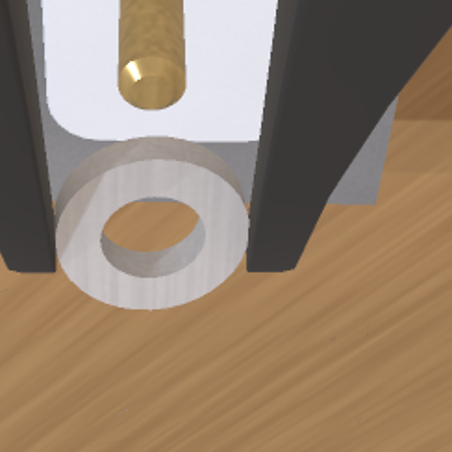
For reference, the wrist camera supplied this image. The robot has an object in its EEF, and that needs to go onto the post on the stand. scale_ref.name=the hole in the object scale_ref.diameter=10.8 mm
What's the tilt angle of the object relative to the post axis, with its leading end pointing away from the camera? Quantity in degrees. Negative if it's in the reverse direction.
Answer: 5.9
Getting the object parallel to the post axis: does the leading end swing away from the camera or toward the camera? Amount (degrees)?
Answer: Toward, 5.9°
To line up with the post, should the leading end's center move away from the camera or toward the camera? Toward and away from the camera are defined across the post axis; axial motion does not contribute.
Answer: Toward
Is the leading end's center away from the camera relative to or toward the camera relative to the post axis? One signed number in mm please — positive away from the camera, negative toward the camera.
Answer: 3.6
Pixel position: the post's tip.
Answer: x=152, y=92
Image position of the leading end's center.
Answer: x=149, y=212
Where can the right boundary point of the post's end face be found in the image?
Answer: x=173, y=92
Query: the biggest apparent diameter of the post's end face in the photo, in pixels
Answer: 43 px
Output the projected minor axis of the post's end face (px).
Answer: 33 px
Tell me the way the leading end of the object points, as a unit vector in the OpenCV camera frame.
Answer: [-0.09, -0.67, 0.74]
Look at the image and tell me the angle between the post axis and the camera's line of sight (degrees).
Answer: 39.5°
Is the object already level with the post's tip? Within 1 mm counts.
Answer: No
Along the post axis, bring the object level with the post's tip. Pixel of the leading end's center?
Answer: x=148, y=117
